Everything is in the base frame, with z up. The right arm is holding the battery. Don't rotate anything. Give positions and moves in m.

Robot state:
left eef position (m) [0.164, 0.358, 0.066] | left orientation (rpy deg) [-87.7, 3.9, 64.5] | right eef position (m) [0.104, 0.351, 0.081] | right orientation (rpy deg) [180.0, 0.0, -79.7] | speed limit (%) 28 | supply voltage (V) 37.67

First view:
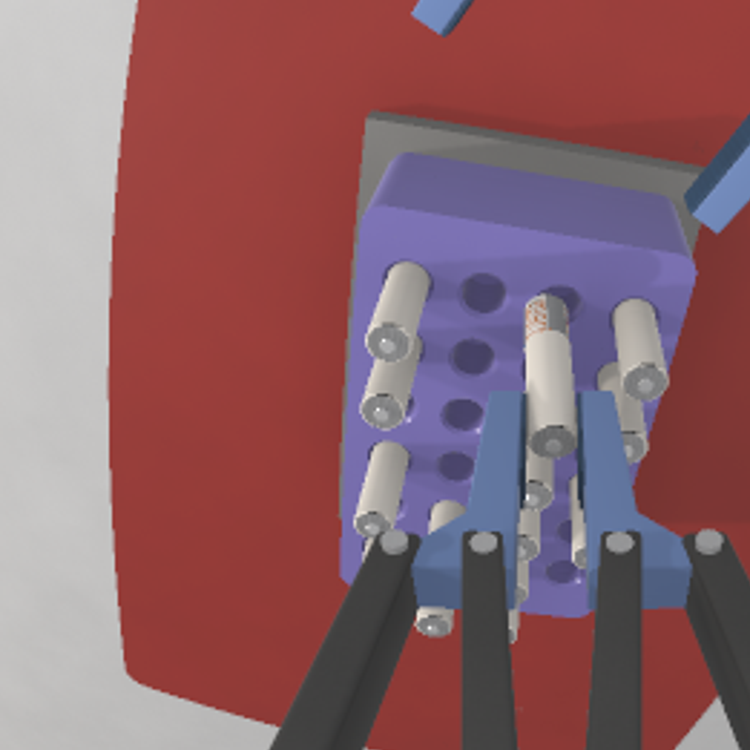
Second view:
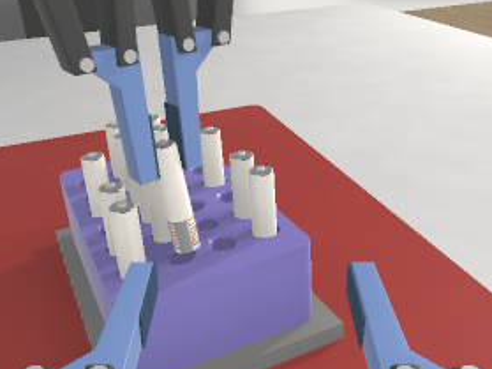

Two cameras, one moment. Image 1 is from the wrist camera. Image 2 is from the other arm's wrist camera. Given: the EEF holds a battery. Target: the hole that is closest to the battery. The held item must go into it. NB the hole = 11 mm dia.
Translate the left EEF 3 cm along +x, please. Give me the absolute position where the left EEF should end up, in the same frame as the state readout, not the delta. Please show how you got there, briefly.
Now at [0.164, 0.358, 0.066]
Move by [0.030, 0.000, 0.000]
x: 0.164 + 0.030 = 0.194
y: 0.358 + 0.000 = 0.358
z: 0.066 + 0.000 = 0.066
Answer: [0.194, 0.358, 0.066]
